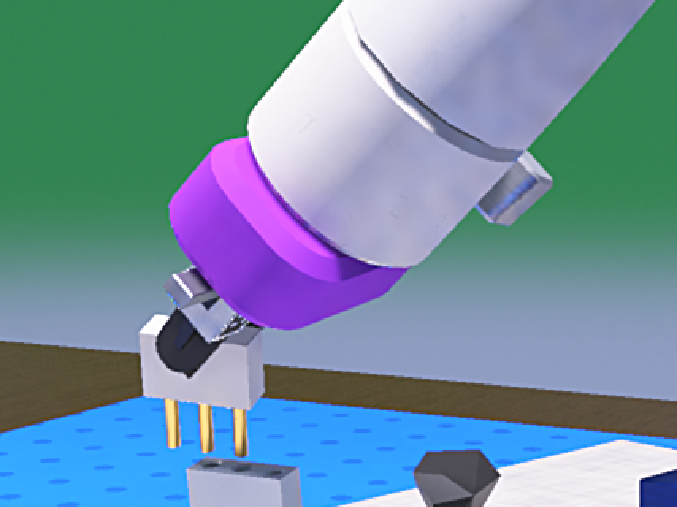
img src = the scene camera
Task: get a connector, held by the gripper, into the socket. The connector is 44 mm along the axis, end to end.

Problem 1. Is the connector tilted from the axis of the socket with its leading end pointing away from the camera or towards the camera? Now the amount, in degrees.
10° away
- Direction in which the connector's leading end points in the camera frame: [0.00, 0.93, 0.38]
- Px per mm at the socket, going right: 3.1
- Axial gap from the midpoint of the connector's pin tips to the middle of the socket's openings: 4.1 mm
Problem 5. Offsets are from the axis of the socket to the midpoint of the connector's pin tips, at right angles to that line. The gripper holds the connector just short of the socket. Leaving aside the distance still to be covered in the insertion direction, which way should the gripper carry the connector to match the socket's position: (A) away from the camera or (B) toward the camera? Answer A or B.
B
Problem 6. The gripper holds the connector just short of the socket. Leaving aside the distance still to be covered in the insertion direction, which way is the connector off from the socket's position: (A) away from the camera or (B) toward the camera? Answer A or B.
A
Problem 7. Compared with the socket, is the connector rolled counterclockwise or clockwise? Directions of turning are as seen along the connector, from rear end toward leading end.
Counterclockwise
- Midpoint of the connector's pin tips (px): (207, 449)
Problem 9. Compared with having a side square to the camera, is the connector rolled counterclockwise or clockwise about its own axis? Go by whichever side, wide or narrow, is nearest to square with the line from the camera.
Clockwise
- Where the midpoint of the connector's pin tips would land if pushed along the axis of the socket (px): (208, 460)
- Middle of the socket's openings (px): (242, 467)
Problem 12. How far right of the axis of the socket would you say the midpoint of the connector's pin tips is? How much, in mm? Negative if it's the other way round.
-10.7
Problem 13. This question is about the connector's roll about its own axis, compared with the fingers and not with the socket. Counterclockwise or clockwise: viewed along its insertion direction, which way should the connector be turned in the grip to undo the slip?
It should be turned clockwise in the grip.
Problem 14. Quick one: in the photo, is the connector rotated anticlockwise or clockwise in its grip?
It's rotated anticlockwise in its grip.
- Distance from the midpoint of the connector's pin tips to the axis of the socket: 15.0 mm
